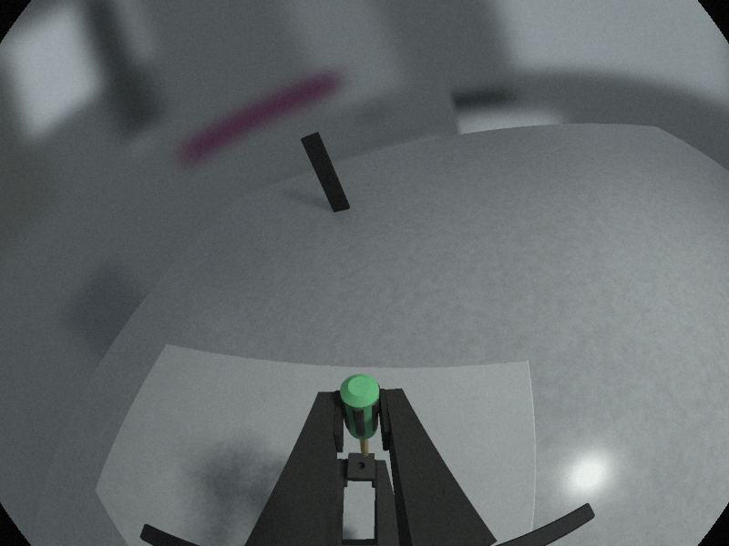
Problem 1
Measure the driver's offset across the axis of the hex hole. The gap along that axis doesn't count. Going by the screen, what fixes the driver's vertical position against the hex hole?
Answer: Bring it lower

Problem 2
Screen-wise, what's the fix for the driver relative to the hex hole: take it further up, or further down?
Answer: Take it further down on the screen.

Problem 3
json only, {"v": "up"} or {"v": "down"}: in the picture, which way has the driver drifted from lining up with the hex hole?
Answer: {"v": "up"}

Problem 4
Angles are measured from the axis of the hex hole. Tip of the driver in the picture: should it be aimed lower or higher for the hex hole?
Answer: higher

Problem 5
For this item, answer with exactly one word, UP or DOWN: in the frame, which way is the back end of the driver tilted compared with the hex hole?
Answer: UP

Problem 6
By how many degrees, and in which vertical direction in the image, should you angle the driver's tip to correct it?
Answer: 3° up

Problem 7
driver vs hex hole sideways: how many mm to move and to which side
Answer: 1.4 mm, left

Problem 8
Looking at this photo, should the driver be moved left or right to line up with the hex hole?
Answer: It should be moved left.

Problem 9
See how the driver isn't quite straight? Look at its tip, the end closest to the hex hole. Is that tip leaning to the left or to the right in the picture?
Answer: Right

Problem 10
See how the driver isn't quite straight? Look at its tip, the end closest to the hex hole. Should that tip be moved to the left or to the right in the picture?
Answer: Left

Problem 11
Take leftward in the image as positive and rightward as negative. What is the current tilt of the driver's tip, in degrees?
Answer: -4°
